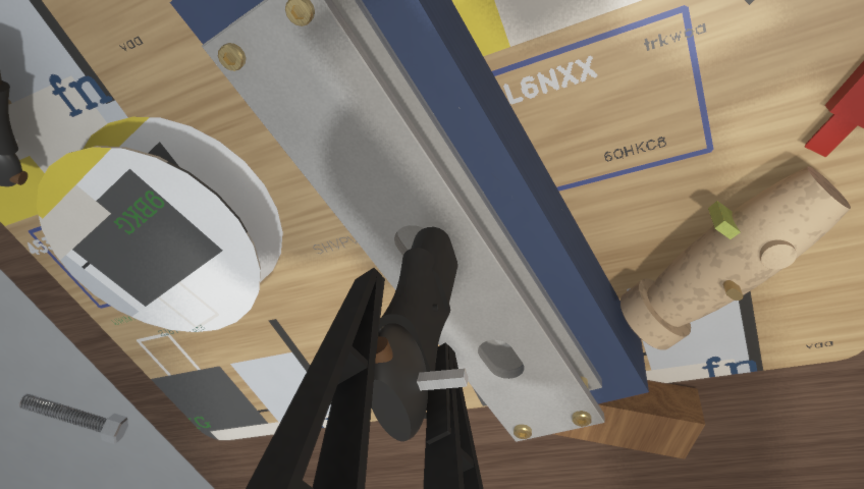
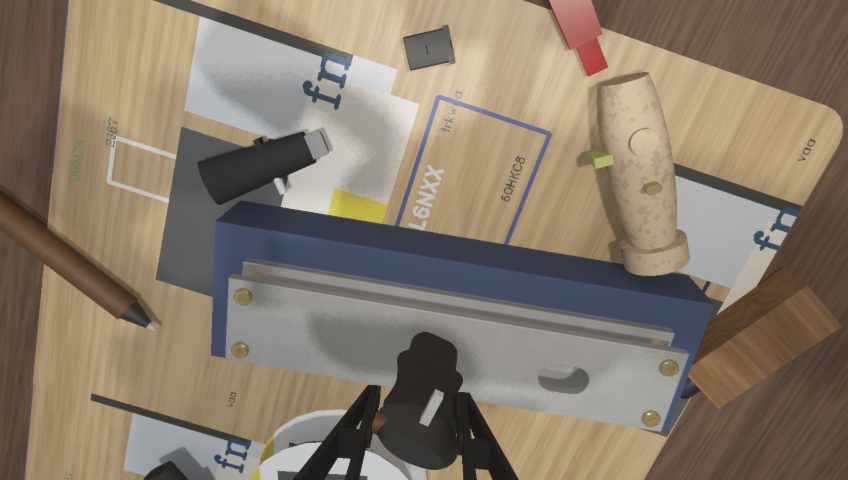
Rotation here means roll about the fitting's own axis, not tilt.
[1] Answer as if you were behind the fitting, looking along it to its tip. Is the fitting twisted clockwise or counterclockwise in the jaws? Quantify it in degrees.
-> clockwise, 20°
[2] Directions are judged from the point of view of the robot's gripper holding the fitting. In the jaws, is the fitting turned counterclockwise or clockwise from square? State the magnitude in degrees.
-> clockwise, 20°
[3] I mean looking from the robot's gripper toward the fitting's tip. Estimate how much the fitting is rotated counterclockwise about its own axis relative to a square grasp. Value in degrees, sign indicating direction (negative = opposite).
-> -20
